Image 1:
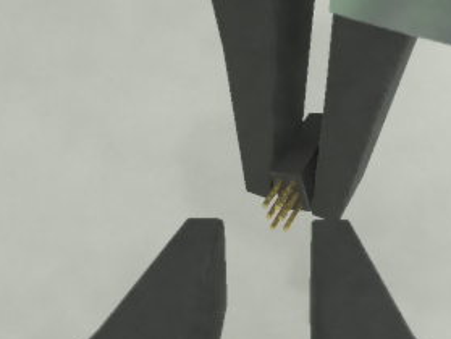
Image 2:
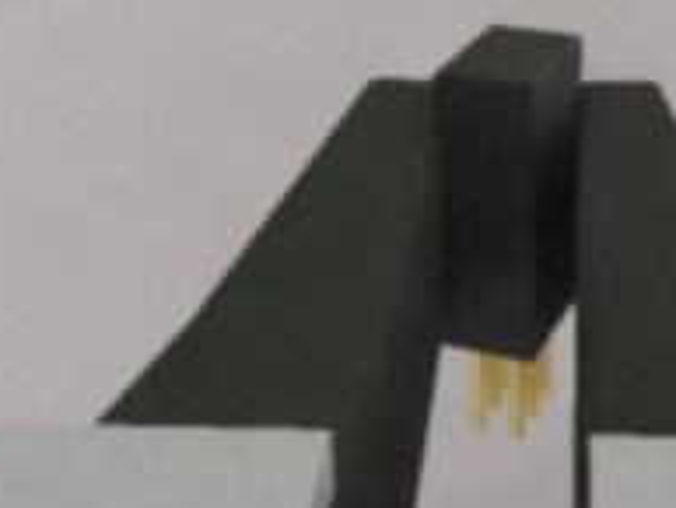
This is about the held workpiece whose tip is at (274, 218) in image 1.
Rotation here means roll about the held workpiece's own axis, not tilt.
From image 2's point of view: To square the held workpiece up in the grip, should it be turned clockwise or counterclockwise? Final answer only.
Counterclockwise
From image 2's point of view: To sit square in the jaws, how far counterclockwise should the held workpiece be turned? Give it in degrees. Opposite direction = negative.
19
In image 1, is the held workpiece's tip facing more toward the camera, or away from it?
Toward
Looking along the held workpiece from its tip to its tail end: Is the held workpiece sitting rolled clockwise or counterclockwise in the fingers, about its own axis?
Counterclockwise
